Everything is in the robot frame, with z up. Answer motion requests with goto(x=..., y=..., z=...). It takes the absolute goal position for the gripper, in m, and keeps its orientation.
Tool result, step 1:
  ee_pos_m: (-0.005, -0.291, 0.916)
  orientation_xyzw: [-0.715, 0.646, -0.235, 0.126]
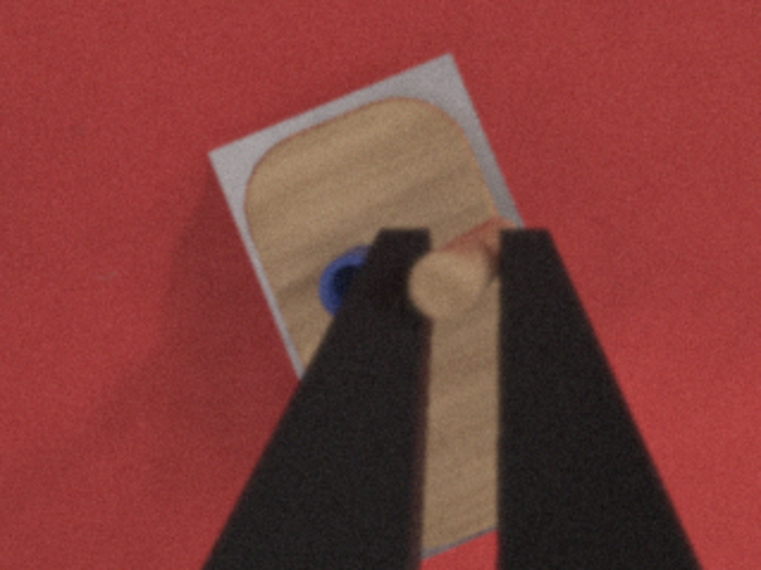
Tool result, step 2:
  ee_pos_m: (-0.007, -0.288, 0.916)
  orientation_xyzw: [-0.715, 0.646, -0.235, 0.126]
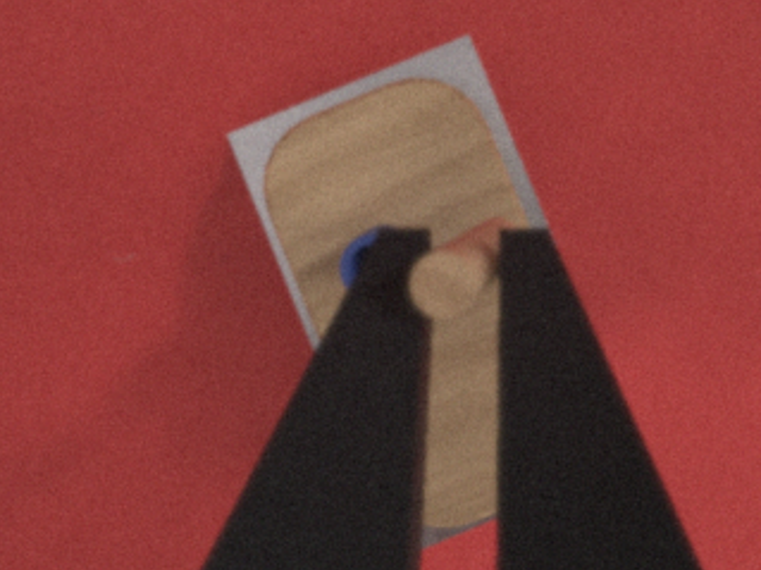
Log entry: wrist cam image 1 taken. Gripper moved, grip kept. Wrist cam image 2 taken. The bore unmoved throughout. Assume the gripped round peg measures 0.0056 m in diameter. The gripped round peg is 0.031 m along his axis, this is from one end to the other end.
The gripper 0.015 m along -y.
goto(x=-0.007, y=-0.303, z=0.916)

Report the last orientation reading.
[-0.715, 0.646, -0.235, 0.126]
